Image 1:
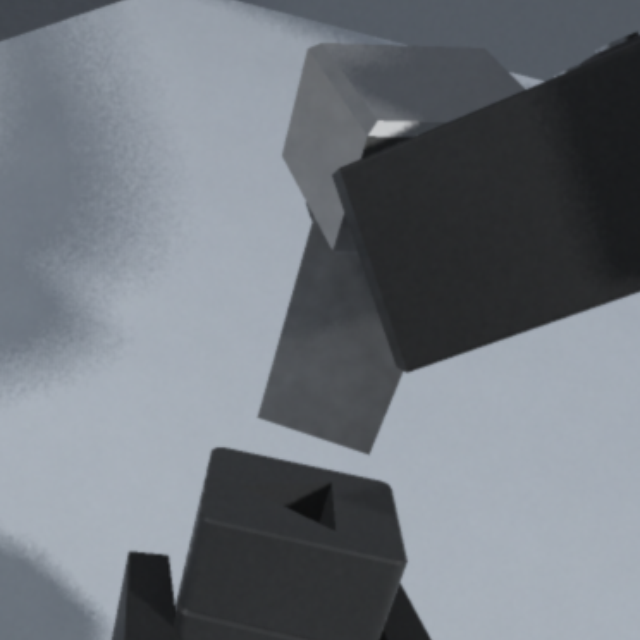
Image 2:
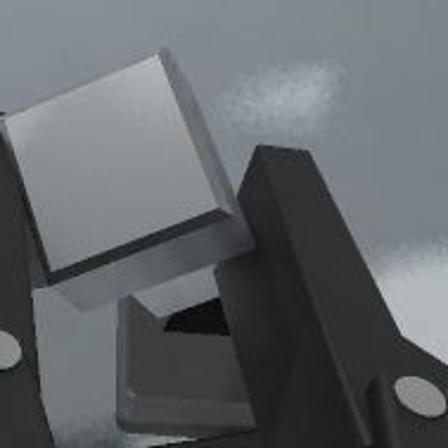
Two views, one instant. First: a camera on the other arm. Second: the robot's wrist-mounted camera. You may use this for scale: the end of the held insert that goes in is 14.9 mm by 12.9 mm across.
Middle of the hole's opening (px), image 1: (302, 498)
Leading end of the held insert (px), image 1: (320, 416)
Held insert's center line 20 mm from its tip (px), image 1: (364, 287)
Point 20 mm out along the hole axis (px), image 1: (340, 367)
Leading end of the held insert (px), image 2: (200, 268)
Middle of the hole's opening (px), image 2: (217, 302)
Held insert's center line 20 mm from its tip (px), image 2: (162, 225)
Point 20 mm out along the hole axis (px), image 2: (235, 267)
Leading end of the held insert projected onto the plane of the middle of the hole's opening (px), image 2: (190, 292)
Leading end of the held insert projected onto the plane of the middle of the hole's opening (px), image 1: (293, 508)

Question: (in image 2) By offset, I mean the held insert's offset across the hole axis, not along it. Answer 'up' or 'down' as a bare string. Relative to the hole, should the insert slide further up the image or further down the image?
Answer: down

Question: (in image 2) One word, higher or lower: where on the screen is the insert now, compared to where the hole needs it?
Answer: higher

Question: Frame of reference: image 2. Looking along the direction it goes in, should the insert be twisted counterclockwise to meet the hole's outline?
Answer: No.

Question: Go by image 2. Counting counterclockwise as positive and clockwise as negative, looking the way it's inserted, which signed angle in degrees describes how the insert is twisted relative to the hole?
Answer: 19.6°

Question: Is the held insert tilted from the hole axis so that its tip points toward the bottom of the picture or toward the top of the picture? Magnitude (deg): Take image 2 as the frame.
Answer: 1.5° down

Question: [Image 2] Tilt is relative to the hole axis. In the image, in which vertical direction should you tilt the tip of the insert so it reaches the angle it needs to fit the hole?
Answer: Up

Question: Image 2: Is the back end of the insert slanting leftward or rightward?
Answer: It slants leftward.

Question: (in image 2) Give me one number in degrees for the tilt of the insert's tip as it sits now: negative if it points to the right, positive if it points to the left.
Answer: -18.0°
